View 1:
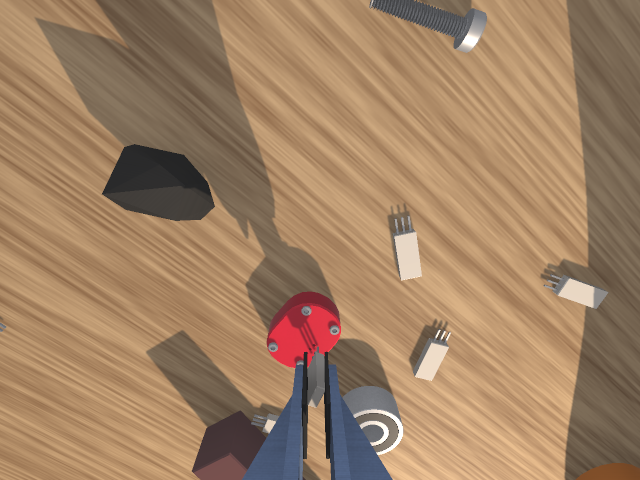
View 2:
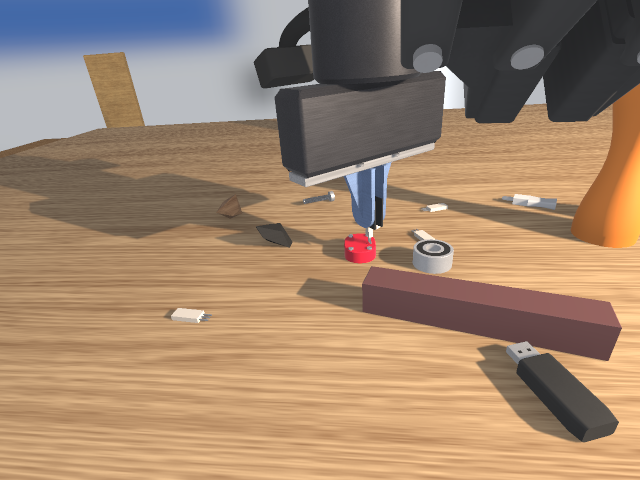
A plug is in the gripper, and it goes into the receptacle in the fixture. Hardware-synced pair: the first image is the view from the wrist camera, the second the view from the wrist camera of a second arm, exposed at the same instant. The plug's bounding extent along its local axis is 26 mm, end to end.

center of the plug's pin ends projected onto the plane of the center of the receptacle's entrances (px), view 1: (315, 351)

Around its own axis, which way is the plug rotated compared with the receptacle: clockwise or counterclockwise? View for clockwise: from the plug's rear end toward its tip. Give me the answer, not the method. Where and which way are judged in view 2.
counterclockwise

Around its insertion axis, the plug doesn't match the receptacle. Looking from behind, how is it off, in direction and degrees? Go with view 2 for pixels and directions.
Counter-clockwise by 16°
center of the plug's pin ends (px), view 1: (315, 352)
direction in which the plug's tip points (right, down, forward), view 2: [0.10, 0.91, 0.40]
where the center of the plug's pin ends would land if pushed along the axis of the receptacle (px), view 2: (369, 243)
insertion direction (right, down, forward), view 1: [-0.02, -0.35, 0.94]
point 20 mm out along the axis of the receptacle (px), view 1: (309, 384)

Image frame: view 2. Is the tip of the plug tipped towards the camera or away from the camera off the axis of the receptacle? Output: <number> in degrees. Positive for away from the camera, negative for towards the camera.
-4

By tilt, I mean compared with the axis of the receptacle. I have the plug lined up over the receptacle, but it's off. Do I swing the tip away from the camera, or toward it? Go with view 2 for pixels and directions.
Away from the camera.
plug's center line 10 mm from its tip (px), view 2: (369, 231)

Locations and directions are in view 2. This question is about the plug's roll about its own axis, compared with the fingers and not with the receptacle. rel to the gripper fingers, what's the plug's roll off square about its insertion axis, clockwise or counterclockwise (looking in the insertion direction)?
clockwise

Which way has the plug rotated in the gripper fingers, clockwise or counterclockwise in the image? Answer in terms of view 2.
Clockwise
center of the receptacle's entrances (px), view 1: (310, 349)

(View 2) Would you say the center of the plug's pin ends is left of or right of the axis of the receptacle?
right

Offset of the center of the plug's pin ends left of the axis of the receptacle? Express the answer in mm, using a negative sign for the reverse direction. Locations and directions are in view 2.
-2

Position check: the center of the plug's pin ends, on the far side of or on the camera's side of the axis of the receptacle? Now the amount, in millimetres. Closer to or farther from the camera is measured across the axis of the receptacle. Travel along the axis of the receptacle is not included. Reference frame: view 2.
far side, 1 mm

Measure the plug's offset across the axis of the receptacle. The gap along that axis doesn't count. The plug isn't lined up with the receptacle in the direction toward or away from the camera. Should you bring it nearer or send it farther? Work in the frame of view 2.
Nearer
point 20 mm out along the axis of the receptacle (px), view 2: (366, 221)
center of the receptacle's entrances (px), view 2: (366, 243)
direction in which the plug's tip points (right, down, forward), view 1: [-0.03, -0.28, 0.96]
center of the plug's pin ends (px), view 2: (369, 242)
